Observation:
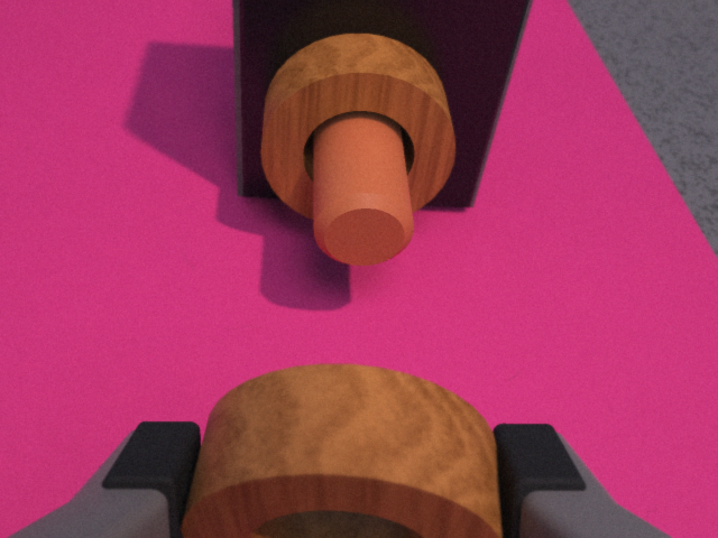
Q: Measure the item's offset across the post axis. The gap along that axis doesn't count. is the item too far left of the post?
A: yes
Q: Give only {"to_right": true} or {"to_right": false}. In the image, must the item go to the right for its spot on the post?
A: {"to_right": true}
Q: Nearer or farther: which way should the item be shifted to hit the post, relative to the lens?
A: Farther
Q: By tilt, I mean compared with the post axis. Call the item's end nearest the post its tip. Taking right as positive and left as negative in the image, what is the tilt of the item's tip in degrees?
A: 6°
